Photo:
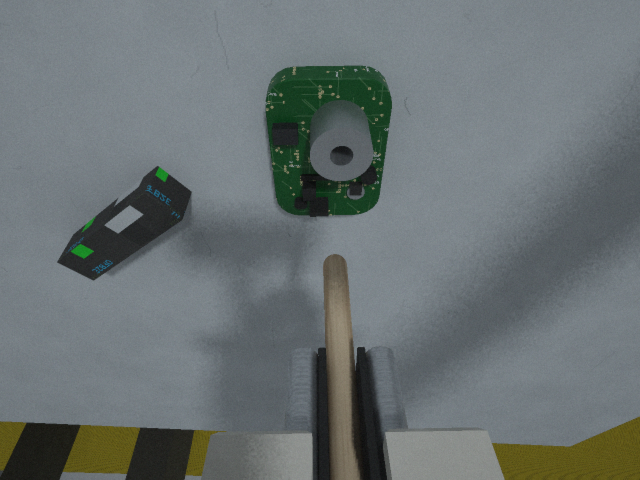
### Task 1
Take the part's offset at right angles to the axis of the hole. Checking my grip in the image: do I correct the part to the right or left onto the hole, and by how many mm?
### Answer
Right, 3.9 mm

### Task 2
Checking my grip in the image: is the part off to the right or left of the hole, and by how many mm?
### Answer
Left, 3.9 mm

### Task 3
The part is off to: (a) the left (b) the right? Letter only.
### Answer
a

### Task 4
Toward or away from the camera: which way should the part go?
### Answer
Toward the camera

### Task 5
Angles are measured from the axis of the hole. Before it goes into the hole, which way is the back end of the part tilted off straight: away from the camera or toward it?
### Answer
The back end is tilted 2.1° away from the camera.
